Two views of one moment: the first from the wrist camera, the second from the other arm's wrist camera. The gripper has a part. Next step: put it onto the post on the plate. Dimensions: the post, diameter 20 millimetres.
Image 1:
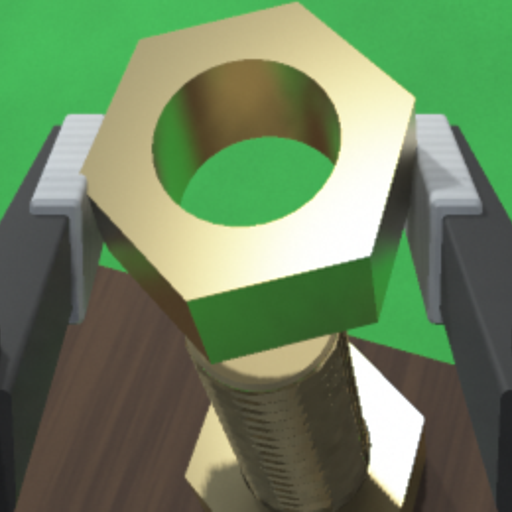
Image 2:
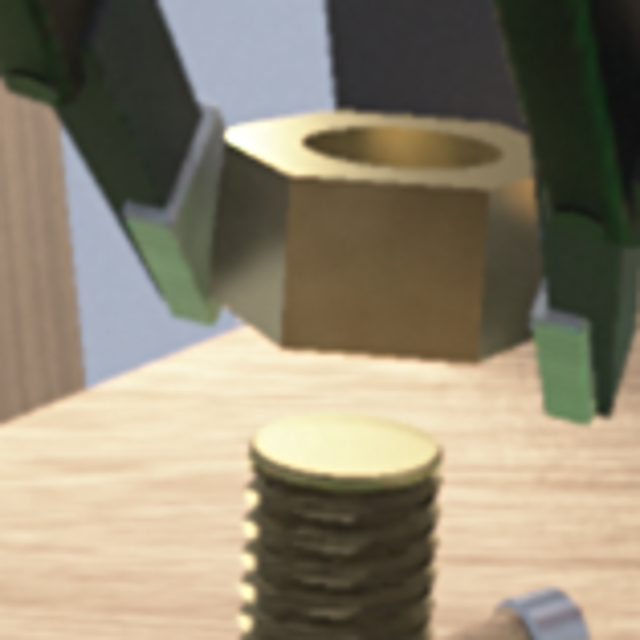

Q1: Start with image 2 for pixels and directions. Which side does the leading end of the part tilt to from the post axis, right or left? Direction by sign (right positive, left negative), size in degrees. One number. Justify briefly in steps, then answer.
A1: Leading end at (391, 312)
10 mm back along its center line: (397, 215)
If it were straight, that would be at (396, 215)
The difference has a component of 1.1 px right
At about 10.01 px/mm, that's 1.1 / 10.01 = 0.1 mm
Its back end leans asin(0.1 / 10) = 1° that way, so its leading end points left
Final answer: -1

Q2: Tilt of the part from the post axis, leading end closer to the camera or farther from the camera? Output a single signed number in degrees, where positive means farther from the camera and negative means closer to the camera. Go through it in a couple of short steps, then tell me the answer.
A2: If it were straight, the part would be seen about 74° from end-on
It's seen about 74° from end-on
Its back end leans 74 - 74 = 0°
Final answer: 0

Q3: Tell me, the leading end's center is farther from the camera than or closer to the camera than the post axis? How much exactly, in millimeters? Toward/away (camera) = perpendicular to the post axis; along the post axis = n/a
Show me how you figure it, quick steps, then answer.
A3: Image 2: leading end at (391, 312), post at (346, 443)
Image 1: leading end at (264, 213), post at (260, 309)
Let g be the gap along the axis, d the offset away from image 2's camera, and s the offset to the right in image 2
s ≈ 3.7 mm
In image 2 it looks 13.0 mm out along the axis: 0.95 g + 0.33 d = 13.0
In image 1 it looks 9.9 mm out along the axis: 0.41 g + 0.91 d - 0.02 s = 9.9
Solving: g = 11.7 mm, d = 5.7 mm
Final answer: 5.7 mm farther
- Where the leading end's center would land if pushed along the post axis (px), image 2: (384, 426)
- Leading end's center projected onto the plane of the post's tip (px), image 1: (276, 258)

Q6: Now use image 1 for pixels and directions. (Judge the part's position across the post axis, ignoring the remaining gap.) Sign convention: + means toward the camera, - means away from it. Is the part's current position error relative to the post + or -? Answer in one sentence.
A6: The error is -.

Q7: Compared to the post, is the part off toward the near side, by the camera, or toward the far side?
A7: Toward the far side, 5.7 mm.

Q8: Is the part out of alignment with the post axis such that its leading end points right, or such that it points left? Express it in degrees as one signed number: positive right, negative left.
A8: -1
